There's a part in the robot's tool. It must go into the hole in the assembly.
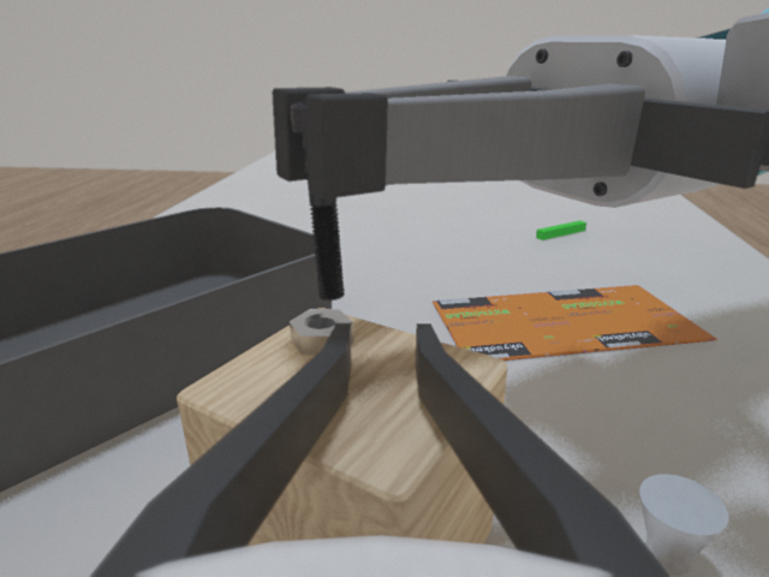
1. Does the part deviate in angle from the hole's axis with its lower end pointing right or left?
Right
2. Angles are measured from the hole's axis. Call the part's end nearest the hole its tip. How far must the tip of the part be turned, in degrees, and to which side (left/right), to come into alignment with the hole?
2 degrees, left
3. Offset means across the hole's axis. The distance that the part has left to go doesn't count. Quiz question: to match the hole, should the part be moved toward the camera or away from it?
Toward it
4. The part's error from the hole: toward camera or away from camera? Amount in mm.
Away from camera, 2.0 mm.
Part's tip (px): [331, 295]
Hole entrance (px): [321, 321]
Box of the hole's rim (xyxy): [307, 314, 335, 327]
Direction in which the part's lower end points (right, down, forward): [0.05, 0.91, 0.40]
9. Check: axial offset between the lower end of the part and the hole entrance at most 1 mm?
No
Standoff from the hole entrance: 7.1 mm
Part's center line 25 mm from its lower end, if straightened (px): [327, 214]
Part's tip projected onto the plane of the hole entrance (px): [332, 317]
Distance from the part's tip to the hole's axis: 4.1 mm
